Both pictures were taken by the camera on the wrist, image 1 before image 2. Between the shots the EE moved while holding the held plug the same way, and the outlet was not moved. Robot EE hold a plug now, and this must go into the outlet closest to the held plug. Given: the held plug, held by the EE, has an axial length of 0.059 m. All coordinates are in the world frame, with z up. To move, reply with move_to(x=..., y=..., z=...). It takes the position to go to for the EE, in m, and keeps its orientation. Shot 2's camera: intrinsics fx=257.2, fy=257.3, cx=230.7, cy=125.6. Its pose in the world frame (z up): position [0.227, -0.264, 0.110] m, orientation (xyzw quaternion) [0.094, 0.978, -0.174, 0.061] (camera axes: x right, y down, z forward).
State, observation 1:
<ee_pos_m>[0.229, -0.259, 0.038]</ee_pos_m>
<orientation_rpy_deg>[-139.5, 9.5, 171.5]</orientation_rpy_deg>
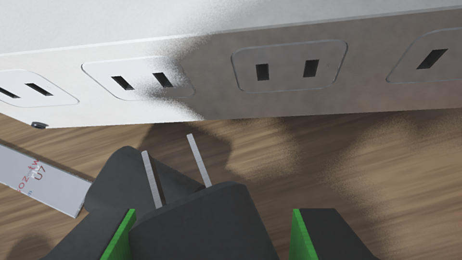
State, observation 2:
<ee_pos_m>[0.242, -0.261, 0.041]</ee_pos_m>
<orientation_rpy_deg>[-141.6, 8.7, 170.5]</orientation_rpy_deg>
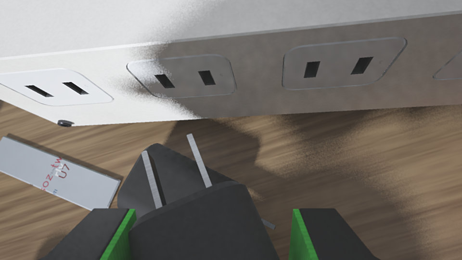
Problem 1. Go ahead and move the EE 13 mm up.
move_to(x=0.242, y=-0.261, z=0.054)
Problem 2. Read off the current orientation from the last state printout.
[-141.6, 8.7, 170.5]
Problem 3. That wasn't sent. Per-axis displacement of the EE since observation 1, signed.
[0.013, -0.002, 0.003]
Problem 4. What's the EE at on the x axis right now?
0.242
